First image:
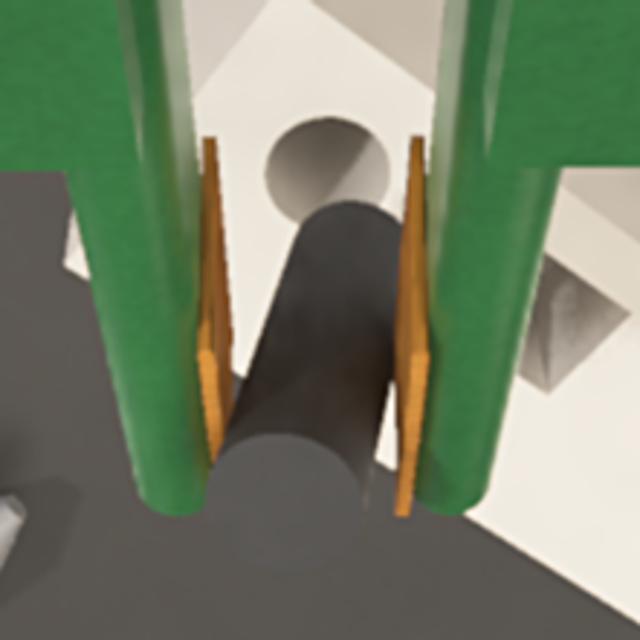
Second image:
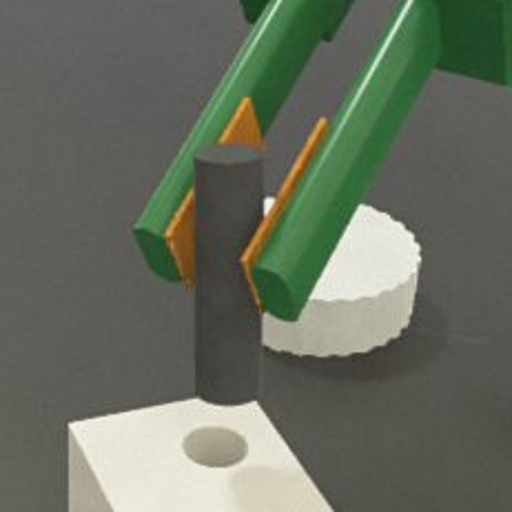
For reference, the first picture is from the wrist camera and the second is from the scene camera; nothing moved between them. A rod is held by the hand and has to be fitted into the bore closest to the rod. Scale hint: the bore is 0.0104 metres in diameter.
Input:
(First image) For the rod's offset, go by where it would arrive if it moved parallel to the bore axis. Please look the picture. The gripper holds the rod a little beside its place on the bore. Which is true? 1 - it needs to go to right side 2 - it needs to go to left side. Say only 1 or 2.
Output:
2
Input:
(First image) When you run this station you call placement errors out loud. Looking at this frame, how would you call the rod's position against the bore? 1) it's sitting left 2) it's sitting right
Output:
2
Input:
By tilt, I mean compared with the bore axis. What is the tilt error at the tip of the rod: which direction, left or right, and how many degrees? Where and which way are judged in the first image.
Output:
Right, 8°
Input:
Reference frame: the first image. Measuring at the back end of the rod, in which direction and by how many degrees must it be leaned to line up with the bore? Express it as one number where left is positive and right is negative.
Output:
-8°
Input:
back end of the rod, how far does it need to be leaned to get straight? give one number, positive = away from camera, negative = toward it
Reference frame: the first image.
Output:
+8°
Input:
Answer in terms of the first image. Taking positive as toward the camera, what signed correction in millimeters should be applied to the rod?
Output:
+1 mm
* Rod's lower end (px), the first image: (353, 261)
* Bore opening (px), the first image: (327, 175)
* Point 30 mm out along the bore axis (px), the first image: (334, 390)
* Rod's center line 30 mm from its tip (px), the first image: (299, 451)
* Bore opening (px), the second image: (215, 446)
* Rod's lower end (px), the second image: (228, 391)
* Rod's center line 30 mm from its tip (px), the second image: (229, 199)
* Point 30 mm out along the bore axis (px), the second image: (228, 283)
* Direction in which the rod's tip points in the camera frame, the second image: [0.03, 0.90, 0.43]
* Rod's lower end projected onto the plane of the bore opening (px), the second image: (223, 453)
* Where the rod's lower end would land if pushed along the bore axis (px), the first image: (349, 183)
